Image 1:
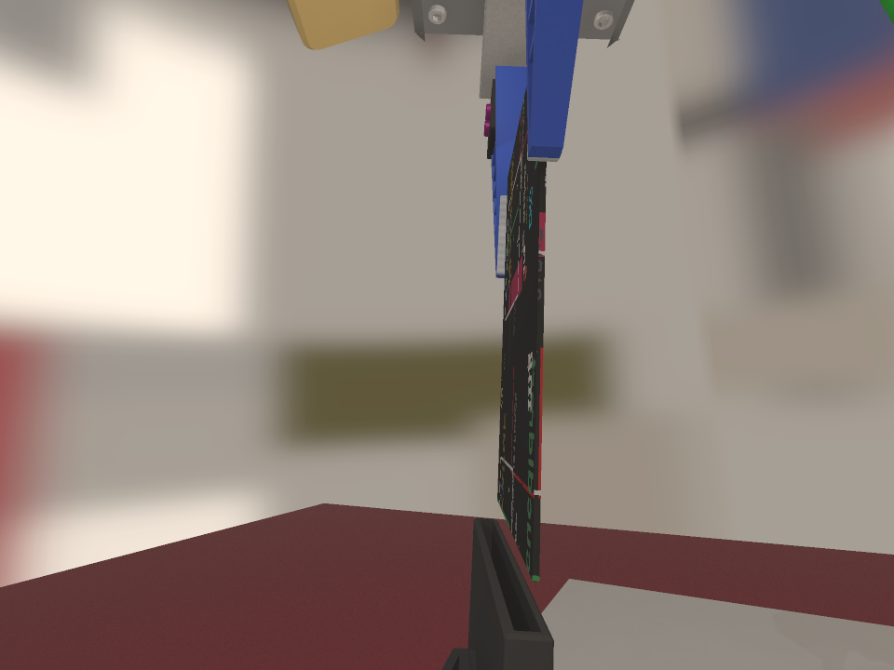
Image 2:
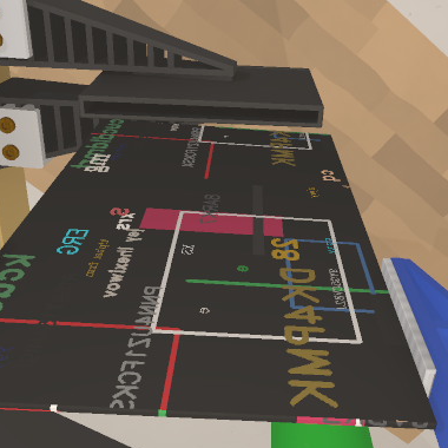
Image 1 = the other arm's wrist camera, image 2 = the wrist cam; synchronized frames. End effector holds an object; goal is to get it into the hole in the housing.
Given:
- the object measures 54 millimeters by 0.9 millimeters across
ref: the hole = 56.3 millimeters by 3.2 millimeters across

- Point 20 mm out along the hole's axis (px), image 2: (194, 141)
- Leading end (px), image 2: (217, 128)
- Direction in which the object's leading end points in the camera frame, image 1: [-0.05, 0.98, -0.17]
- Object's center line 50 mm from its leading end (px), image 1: (518, 271)
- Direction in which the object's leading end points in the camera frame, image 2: [-0.01, -0.43, 0.90]
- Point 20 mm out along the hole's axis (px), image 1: (503, 439)
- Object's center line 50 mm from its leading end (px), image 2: (198, 233)
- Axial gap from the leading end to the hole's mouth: 0.0037 m

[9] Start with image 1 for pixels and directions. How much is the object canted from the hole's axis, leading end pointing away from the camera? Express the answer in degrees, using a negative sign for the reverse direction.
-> 0
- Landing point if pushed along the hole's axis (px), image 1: (510, 550)
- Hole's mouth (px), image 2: (201, 112)

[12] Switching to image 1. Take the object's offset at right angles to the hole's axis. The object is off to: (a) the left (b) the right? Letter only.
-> b

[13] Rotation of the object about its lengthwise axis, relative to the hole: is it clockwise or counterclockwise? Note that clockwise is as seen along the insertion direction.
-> Clockwise
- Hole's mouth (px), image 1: (499, 555)

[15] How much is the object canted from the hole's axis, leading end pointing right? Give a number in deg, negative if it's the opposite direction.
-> 0

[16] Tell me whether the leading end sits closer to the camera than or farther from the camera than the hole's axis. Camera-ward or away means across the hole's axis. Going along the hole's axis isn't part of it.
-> Farther
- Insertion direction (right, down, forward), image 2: [-0.01, -0.43, 0.90]
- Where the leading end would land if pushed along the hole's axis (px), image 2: (218, 123)
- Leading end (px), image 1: (511, 529)
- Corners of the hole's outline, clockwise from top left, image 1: (479, 518), (492, 519), (541, 632), (513, 630)

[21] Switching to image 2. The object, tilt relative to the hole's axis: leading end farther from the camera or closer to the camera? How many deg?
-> 0°

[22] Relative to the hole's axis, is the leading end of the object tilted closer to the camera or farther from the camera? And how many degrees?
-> 0°
